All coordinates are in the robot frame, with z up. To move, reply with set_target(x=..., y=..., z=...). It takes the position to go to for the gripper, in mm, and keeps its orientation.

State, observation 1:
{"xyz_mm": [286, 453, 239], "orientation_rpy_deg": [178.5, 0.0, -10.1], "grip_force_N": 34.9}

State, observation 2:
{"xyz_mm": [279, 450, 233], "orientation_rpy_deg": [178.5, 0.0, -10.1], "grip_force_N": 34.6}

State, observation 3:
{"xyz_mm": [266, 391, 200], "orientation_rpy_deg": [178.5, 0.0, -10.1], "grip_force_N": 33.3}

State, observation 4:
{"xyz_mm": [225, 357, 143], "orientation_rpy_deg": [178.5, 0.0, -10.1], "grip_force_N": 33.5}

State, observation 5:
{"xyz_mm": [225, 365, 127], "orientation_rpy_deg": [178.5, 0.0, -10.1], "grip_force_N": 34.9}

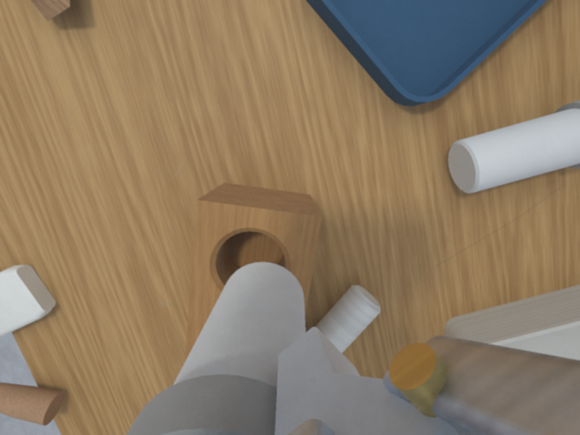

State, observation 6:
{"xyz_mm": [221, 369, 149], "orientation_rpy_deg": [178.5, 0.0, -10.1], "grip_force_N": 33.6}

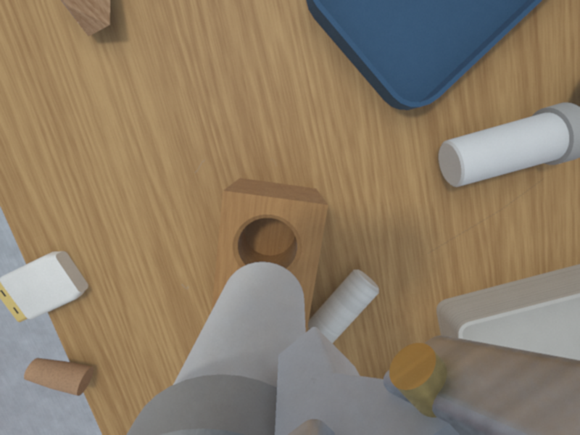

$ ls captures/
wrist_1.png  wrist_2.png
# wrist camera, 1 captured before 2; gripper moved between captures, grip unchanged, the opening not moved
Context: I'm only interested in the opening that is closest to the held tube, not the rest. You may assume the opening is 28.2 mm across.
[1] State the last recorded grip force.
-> 33.6 N

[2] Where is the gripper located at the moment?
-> [221, 369, 149]
